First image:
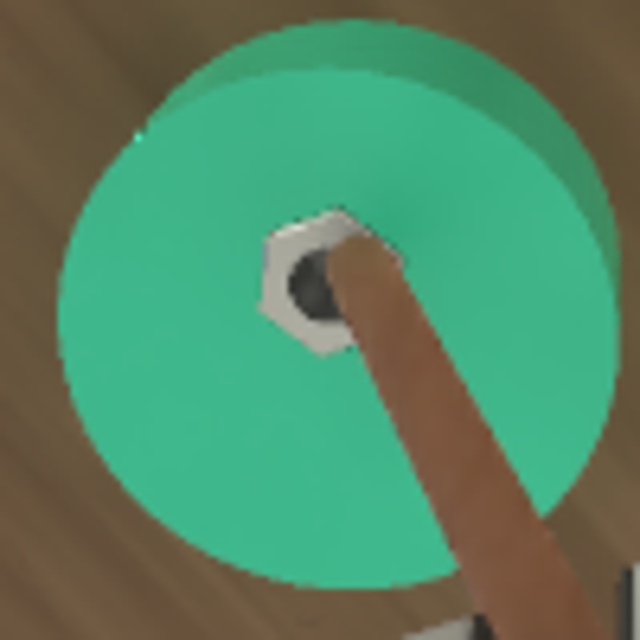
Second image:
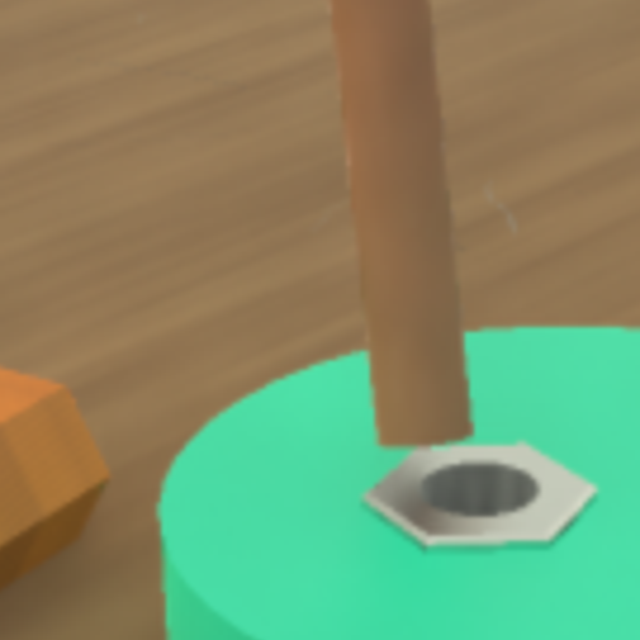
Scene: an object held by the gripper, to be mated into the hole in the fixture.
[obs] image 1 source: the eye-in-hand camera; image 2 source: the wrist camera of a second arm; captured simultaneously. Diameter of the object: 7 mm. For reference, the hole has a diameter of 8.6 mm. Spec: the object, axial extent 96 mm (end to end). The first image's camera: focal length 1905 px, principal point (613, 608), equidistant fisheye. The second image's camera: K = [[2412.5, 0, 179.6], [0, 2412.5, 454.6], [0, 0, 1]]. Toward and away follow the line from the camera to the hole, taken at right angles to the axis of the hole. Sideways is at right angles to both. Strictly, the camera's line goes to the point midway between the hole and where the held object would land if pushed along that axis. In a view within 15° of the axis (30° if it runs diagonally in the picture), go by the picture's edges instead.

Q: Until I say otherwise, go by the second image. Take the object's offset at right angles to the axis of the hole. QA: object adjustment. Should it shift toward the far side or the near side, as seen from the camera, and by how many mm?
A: Near side, 2.8 mm

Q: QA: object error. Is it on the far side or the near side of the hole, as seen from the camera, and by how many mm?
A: Far side, 2.8 mm

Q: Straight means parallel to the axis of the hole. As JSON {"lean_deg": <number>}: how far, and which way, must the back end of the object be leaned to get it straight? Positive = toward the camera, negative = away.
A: {"lean_deg": 16}

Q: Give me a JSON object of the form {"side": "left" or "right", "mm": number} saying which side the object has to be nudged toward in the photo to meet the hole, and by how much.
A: {"side": "right", "mm": 3.8}

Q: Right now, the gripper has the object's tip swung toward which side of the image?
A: Right

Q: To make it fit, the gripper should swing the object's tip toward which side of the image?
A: Left
